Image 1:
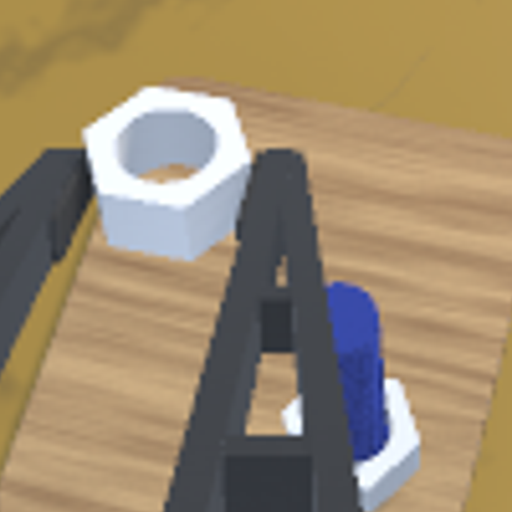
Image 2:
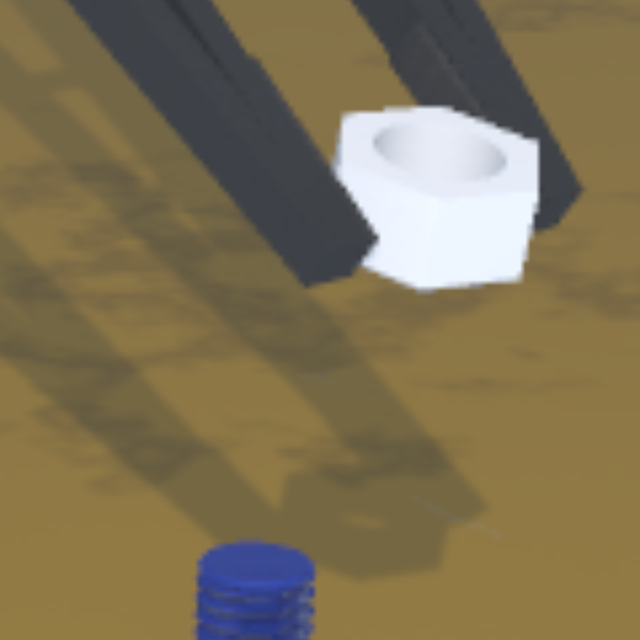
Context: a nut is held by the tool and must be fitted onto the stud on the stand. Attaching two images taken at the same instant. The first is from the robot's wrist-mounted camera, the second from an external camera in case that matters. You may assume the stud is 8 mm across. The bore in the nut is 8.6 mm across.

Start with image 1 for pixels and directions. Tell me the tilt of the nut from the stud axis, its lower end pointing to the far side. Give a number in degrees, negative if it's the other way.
-11
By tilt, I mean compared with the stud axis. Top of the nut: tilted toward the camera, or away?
Away
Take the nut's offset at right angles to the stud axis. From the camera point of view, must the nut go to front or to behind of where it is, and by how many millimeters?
To front, 3.1 mm
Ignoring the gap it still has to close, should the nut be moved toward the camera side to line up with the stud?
Yes
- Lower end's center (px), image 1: [173, 201]
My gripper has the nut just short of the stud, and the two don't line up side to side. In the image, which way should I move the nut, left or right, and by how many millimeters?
Right, 12.6 mm
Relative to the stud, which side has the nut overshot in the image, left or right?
Left
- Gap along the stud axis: 20.1 mm
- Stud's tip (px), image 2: [256, 562]
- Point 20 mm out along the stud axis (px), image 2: [267, 278]
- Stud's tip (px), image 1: [337, 317]
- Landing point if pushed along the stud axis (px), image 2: [405, 522]
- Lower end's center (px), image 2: [420, 243]
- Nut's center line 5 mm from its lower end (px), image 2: [434, 176]
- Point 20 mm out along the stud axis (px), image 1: [325, 207]
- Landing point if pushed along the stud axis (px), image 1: [200, 311]
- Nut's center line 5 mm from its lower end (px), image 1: [168, 160]
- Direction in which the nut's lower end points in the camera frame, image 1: [-0.01, 0.77, 0.64]
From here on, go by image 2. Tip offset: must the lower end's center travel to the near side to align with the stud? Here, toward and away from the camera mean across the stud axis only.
Yes
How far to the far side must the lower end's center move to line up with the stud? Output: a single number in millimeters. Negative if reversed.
-8.6
